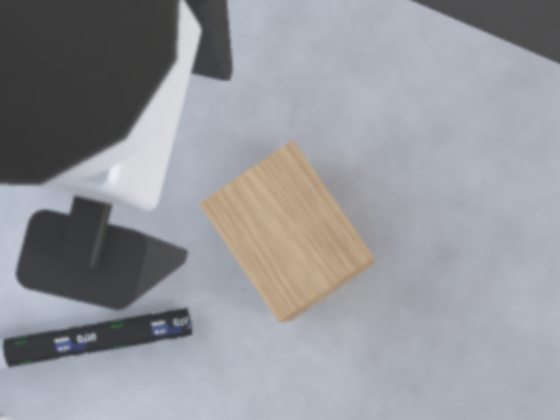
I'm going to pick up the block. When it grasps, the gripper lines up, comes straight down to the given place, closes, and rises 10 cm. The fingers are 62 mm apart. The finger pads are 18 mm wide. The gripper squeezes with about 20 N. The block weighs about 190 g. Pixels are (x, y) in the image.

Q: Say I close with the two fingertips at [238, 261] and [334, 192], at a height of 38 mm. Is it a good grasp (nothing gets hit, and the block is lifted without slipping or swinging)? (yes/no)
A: yes
